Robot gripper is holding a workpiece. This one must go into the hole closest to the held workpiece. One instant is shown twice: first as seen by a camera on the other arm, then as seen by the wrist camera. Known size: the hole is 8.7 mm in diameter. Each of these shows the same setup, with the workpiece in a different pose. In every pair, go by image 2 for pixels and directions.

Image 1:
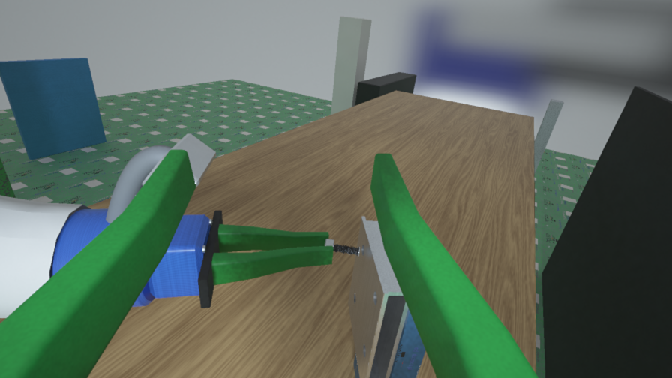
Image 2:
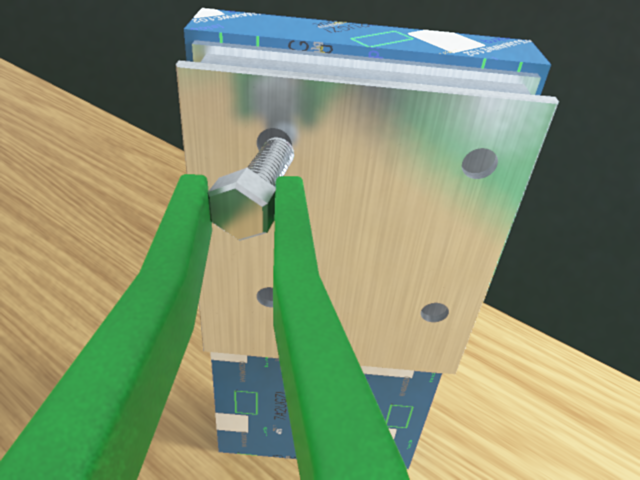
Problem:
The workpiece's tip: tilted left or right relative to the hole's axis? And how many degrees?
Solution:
Right, 10.8°

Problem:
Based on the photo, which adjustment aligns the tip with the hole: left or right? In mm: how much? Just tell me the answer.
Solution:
Left, 1.6 mm
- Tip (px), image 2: (278, 151)
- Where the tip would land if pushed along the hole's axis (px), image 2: (280, 145)

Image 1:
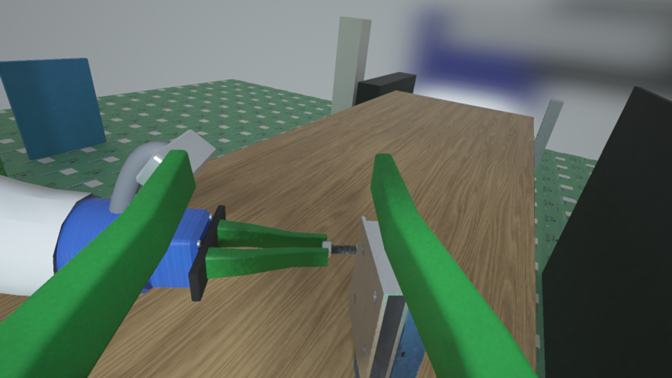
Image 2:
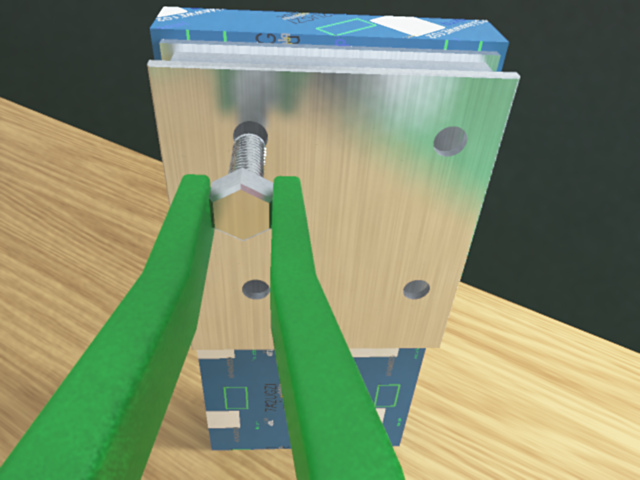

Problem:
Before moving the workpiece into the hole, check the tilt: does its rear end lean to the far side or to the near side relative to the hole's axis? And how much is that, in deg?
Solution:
0.0°

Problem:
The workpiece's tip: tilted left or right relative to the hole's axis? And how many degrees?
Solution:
0.0°

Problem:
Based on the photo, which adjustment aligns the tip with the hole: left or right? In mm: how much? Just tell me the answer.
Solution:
0.0 mm
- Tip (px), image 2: (249, 147)
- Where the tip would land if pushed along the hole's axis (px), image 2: (250, 137)
